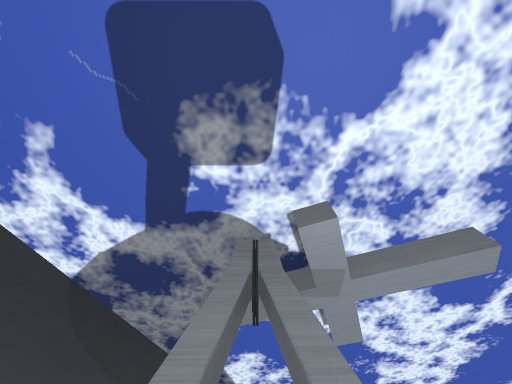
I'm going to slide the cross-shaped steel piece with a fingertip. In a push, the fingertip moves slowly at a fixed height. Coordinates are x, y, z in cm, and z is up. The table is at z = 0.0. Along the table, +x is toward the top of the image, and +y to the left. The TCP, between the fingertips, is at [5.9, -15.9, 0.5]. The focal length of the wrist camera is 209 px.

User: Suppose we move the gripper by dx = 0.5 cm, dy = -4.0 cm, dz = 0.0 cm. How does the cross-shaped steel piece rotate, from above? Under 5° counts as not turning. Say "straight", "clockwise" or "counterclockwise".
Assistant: clockwise
